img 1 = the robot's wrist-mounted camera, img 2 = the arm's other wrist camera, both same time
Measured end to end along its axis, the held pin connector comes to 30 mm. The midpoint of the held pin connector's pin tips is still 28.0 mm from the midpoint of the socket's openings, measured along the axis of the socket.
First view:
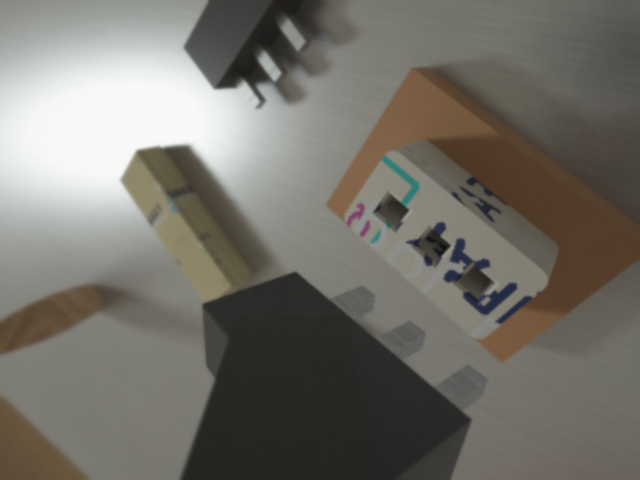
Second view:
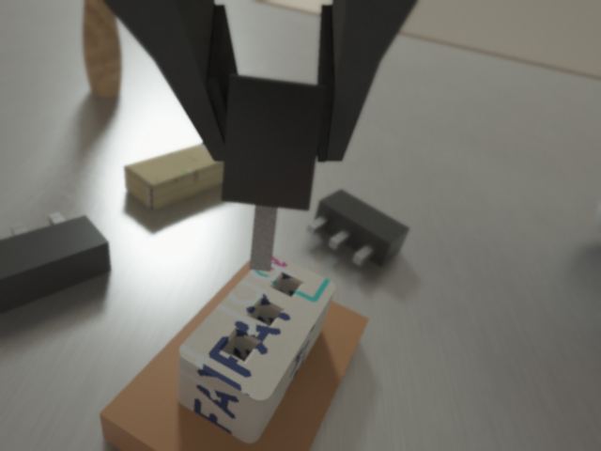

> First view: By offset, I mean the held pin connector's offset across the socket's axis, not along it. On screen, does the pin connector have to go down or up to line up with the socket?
Up
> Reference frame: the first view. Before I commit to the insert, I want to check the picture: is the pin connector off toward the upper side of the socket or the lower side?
It's off toward the lower side in the picture.
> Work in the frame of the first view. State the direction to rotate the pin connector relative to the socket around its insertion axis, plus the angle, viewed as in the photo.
clockwise, 24°
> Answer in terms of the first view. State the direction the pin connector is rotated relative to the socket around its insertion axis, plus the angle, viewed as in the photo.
counterclockwise, 24°
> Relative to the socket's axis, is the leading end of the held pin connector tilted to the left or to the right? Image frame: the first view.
right
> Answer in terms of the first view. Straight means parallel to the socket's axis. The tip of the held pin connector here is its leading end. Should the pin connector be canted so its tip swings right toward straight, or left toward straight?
Left
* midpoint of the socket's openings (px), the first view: (432, 246)
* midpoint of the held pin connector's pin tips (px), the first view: (415, 334)
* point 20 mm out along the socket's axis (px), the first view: (396, 281)
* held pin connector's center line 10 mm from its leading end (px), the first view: (372, 358)
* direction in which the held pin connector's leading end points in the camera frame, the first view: [0.79, -0.25, 0.56]
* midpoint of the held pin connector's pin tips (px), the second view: (264, 243)
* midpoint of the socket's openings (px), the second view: (266, 312)
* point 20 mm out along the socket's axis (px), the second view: (278, 251)
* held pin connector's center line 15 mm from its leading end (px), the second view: (272, 167)
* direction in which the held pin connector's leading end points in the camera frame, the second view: [-0.12, 0.95, 0.28]
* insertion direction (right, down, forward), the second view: [-0.19, 0.79, 0.58]
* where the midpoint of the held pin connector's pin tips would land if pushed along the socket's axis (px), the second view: (247, 334)
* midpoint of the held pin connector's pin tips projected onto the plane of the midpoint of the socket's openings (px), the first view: (462, 273)
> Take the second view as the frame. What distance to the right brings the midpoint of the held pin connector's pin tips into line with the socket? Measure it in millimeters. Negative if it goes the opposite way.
+3.2
